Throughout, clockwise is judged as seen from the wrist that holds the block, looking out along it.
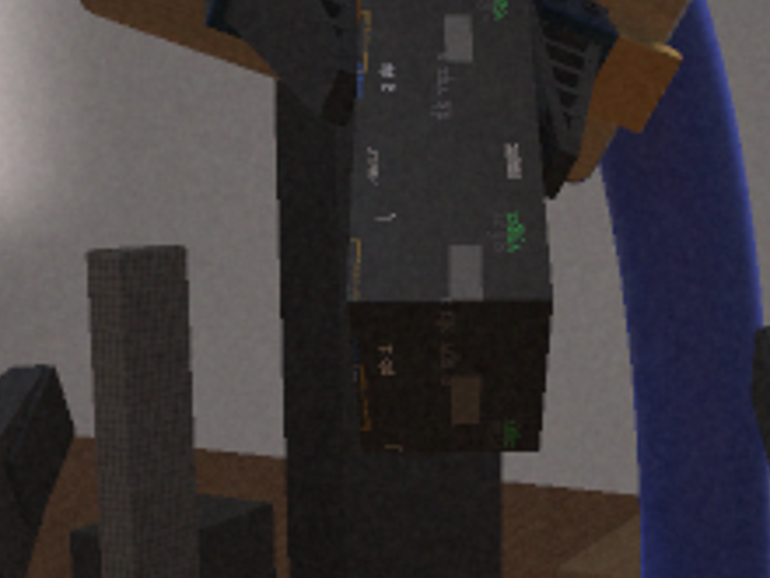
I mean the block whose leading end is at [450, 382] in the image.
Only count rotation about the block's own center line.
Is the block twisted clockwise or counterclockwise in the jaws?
clockwise

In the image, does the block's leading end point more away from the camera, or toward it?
toward
